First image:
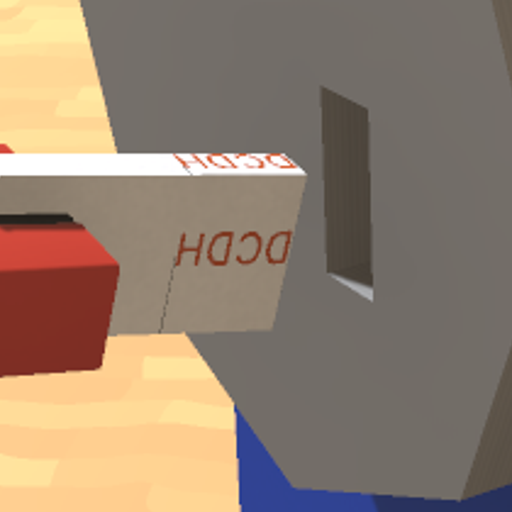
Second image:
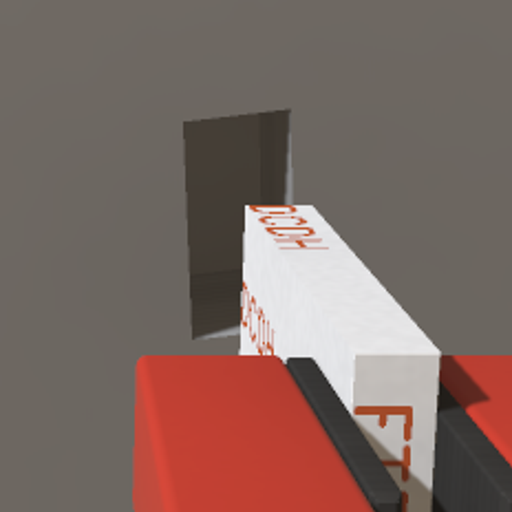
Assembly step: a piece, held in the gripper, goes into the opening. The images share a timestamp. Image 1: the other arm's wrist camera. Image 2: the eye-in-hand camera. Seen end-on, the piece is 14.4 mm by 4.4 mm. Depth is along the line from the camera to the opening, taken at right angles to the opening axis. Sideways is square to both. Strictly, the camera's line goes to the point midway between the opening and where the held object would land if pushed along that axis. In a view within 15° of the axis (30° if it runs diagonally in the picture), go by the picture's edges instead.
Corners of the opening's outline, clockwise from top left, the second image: (182, 121), (290, 109), (294, 327), (192, 340)
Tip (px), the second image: (274, 308)
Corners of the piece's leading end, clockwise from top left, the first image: (283, 153), (307, 174), (272, 329), (249, 306)
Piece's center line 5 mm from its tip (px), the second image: (289, 332)
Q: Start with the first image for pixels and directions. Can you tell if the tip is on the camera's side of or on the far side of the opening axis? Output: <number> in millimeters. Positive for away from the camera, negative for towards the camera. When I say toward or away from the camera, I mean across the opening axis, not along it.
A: 0.6
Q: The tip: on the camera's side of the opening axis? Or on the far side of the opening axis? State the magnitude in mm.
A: Far side, 0.6 mm
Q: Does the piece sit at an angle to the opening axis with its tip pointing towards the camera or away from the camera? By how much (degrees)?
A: Away, 3°
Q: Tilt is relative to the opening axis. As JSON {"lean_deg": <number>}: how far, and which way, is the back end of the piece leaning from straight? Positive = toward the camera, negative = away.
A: {"lean_deg": 3}
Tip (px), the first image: (277, 242)
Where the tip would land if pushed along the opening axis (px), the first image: (350, 222)
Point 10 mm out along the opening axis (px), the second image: (276, 298)
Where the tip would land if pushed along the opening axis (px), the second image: (248, 256)
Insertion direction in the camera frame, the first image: [0.89, -0.26, 0.38]
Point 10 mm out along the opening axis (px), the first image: (245, 221)
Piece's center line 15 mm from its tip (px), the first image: (118, 245)
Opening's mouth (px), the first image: (346, 194)
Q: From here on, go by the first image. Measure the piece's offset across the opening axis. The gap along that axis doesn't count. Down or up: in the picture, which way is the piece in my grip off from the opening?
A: down
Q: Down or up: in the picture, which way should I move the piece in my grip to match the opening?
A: up
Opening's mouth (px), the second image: (240, 227)
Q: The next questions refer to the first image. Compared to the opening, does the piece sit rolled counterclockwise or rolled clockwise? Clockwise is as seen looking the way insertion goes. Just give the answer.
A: Clockwise
